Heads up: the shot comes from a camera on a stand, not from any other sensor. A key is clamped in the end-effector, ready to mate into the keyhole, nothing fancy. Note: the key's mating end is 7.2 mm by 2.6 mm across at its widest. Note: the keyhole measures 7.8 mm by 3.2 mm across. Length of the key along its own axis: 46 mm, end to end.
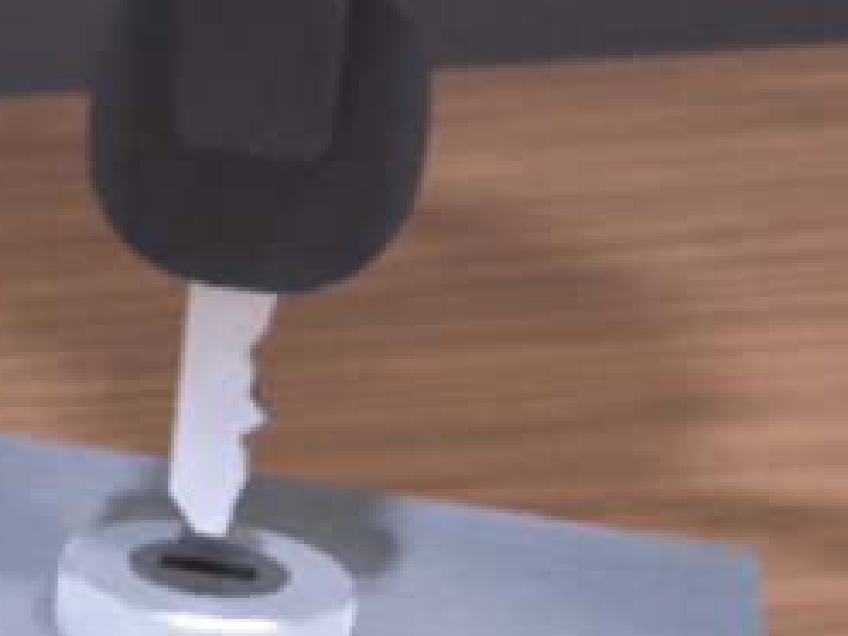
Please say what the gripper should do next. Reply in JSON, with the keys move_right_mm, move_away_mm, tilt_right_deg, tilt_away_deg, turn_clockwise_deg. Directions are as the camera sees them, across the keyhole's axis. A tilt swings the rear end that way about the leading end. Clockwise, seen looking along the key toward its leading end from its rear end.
{"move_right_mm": 0.1, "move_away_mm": 0.2, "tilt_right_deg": 0, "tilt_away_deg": -2, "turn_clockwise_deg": 0}
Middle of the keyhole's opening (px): (208, 568)
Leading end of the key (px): (212, 529)
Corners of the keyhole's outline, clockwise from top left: (165, 554), (259, 569), (253, 582), (157, 567)
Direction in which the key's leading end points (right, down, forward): [-0.09, 0.95, 0.30]
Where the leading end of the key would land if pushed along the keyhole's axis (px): (207, 569)
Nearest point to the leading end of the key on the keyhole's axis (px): (213, 528)
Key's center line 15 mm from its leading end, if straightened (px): (233, 349)
